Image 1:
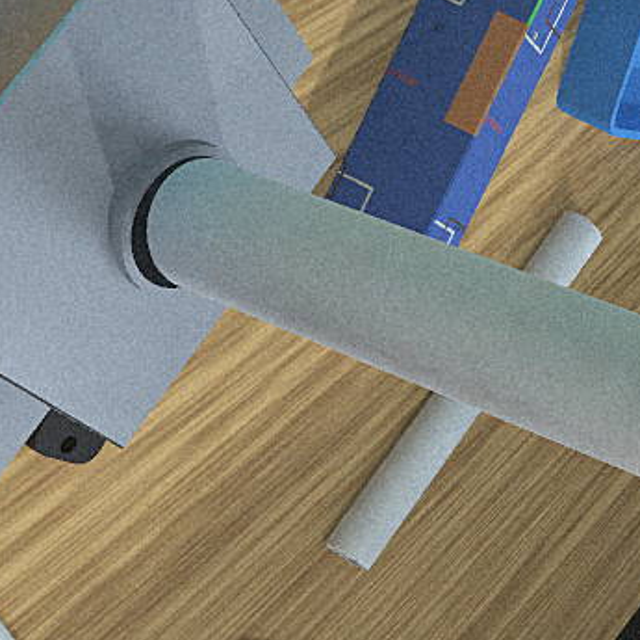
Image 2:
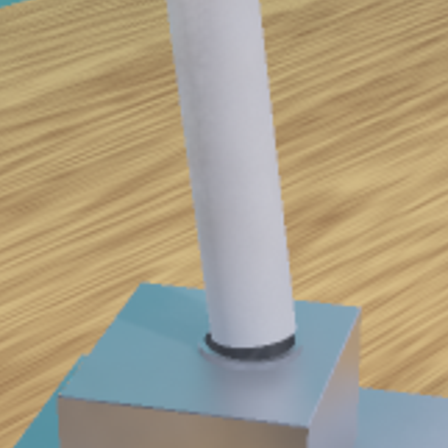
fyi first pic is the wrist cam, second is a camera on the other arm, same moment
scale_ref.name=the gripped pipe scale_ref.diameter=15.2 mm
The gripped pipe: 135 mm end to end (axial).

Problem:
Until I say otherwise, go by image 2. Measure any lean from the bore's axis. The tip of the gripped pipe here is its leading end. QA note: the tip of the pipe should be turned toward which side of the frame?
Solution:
Left

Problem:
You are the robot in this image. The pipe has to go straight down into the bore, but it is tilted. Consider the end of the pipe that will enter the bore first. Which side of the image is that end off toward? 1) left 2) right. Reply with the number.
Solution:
2

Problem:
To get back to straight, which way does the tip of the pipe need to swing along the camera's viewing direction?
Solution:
Away from the camera

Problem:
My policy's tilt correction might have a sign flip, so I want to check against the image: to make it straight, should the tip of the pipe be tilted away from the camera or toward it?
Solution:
The tip should be tilted away from the camera.

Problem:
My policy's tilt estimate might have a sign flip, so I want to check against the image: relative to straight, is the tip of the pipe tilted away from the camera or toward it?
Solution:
The tip is tilted toward the camera.

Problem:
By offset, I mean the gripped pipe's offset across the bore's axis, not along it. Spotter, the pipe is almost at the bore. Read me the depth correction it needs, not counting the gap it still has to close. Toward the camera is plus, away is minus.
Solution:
+1 mm

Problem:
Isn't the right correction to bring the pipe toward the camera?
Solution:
Yes

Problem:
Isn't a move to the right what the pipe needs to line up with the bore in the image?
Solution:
No

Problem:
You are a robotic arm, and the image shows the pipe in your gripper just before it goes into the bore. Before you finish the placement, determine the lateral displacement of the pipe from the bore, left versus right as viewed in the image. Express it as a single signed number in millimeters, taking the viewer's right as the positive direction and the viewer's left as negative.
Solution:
+1 mm
